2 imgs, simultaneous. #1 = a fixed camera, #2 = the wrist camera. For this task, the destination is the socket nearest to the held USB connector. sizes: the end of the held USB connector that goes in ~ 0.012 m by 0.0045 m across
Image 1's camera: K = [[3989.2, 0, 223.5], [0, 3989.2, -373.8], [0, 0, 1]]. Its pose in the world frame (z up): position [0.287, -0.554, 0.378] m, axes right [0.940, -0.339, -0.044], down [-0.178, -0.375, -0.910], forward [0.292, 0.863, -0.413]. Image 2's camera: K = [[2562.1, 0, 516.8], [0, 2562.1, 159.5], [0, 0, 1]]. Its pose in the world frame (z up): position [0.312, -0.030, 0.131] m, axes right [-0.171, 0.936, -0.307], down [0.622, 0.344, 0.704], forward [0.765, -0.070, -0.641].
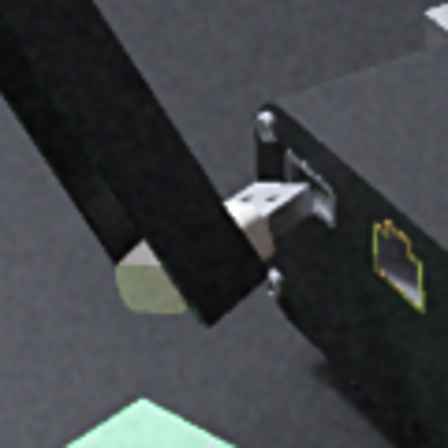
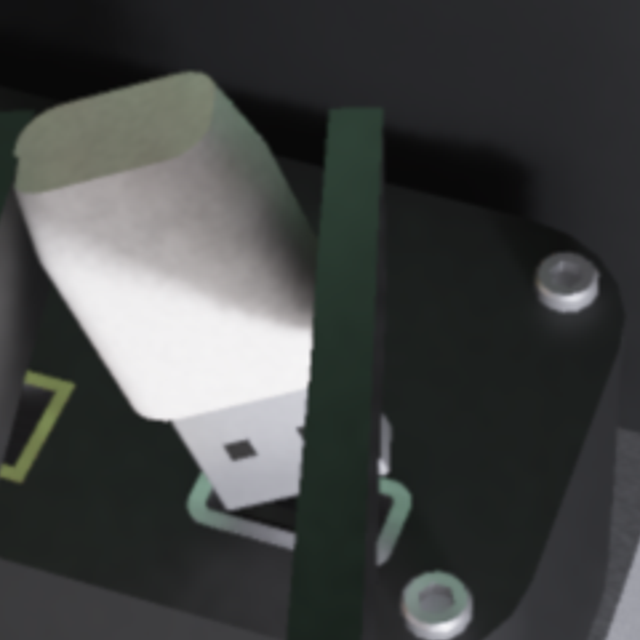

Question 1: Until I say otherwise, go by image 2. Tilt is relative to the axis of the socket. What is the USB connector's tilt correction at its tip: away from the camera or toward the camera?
The tip needs 8° away from the camera.

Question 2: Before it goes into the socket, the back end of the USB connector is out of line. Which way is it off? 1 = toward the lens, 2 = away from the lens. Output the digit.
2

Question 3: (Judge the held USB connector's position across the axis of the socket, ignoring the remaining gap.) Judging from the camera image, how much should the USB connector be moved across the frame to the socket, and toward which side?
0.9 mm toward the left

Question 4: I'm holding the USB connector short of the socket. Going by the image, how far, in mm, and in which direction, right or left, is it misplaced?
0.9 mm, right

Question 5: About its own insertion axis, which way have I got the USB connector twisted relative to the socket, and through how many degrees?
Counterclockwise, through 19 degrees.

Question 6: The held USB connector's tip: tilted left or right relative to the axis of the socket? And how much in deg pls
Right, 18°

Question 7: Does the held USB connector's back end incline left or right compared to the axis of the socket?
Left
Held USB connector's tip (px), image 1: [286, 196]
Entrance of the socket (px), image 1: [310, 189]
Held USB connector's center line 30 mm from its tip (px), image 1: [160, 280]
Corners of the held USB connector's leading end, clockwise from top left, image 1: [255, 182], [310, 184], [318, 210], [263, 208]
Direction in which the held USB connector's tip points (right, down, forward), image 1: [0.65, -0.33, 0.68]
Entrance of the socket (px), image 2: [299, 502]
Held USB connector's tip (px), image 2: [309, 469]
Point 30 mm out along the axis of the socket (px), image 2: [274, 224]
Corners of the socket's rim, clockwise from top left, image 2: [229, 451], [396, 497], [371, 556], [201, 508]
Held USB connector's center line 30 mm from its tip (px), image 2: [131, 164]
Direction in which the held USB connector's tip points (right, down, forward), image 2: [0.32, 0.70, 0.64]
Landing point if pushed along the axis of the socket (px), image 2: [312, 501]
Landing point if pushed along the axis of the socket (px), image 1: [307, 188]

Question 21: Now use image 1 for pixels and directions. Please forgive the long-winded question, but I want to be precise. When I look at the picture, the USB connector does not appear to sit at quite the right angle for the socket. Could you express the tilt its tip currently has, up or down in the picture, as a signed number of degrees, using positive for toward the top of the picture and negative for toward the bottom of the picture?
+11°

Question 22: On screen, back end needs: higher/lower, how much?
Higher, 11°
